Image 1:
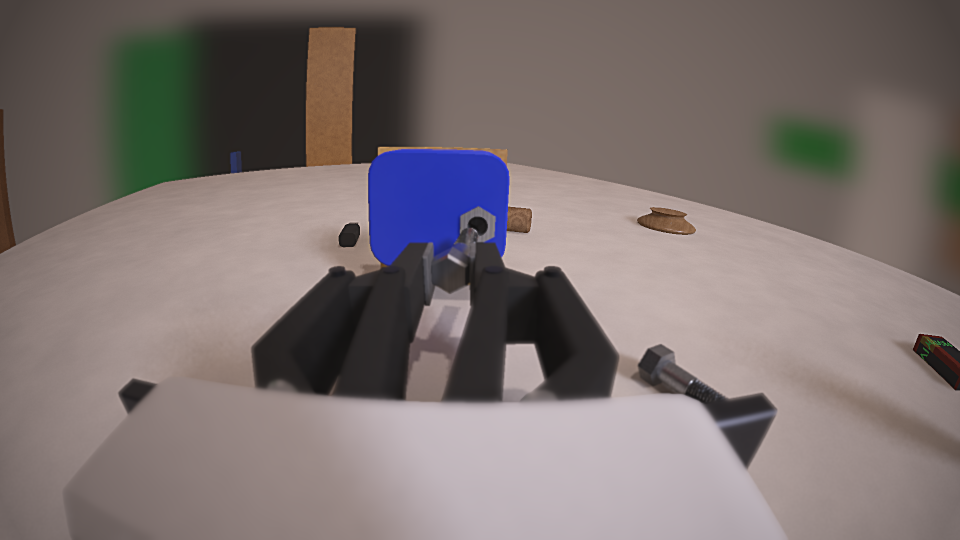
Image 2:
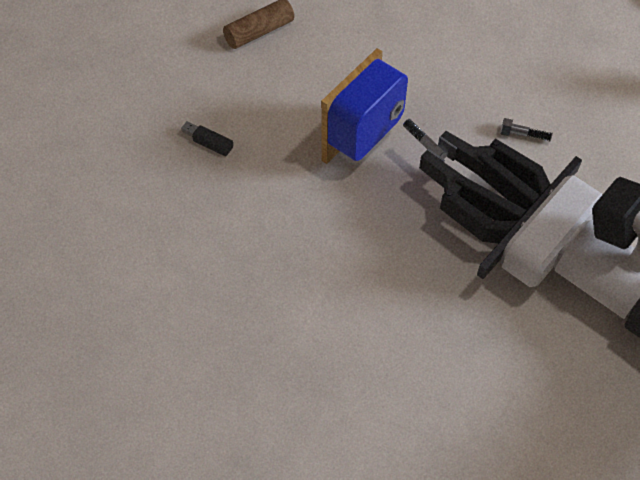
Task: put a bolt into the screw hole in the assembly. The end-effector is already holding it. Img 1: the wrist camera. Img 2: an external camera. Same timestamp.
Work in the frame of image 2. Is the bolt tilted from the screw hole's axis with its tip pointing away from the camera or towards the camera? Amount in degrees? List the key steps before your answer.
If it were straight, the bolt would be seen about 71° from end-on
It's seen about 70° from end-on
Its rear end leans 71 - 70 = 1° towards the camera, so its tip points away from the camera
Final answer: 1 deg away

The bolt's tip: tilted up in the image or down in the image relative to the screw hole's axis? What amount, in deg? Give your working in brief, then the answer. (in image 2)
Tip at (406, 122)
30 mm back along its center line: (433, 148)
If it were straight, that would be at (439, 142)
The difference has a component of 7.9 px down in the image
At about 1.37 px/mm, that's 7.9 / 1.37 = 5.8 mm
Its rear end leans asin(5.8 / 30) = 11° that way, so its tip points up in the image
Final answer: 11 deg up

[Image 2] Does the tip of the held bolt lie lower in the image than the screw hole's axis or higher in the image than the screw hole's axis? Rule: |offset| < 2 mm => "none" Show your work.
Tip at (406, 122), screw hole at (397, 110)
Gap along the axis ≈ 11.1 mm
Pushed straight in, it lands at (394, 114)
Its miss has a component of 5.3 px down in the image
Scale that way ≈ 1.34 px/mm
Offset = 5.3 / 1.34 = 4.0 mm
Final answer: lower

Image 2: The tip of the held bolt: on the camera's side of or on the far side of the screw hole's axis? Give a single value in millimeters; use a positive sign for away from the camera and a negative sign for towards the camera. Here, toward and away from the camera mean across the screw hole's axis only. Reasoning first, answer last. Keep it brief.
Image 2: tip at (406, 122), screw hole at (397, 110)
Image 1: tip at (469, 236), screw hole at (477, 226)
Let g be the gap along the axis, d the offset away from image 2's camera, and s the offset downward in image 2
s ≈ 4.0 mm
In image 2 it looks 10.2 mm out along the axis: 0.94 g + 0.34 d = 10.2
In image 1 it looks 3.8 mm out along the axis: 0.22 g + 0.87 d + 0.43 s = 3.8
Solving: g = 11.0 mm, d = -0.4 mm
Final answer: -0.4
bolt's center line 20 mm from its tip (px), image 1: (460, 253)
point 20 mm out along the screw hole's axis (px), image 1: (478, 237)
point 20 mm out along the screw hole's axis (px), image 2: (419, 123)
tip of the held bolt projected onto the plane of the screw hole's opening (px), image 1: (469, 230)

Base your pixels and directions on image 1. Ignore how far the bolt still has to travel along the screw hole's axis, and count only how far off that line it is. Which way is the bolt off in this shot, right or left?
It's off to the left.

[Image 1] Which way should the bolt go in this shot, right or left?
It should go right.
